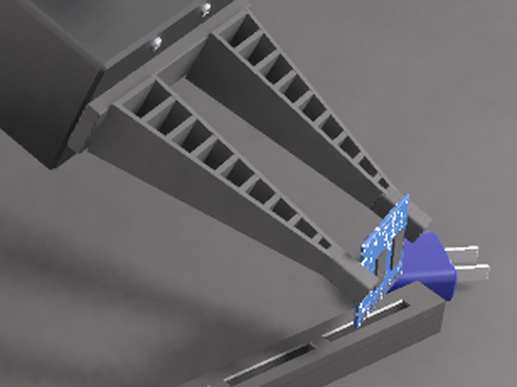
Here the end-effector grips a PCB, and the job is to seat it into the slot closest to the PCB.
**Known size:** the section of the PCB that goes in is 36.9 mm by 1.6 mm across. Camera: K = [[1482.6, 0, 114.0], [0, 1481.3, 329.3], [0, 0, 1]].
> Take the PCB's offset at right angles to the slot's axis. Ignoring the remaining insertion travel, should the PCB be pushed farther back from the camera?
Yes.
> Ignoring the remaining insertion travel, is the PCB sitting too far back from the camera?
No.
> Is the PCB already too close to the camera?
Yes
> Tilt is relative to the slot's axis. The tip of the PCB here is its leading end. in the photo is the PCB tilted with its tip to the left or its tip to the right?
right
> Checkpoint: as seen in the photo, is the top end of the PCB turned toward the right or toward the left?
left
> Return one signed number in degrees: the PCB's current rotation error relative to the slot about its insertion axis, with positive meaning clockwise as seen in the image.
-22.5
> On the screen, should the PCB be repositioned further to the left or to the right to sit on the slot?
It should be repositioned further to the left.
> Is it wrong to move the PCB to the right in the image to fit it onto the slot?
Yes
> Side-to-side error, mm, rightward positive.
3 mm
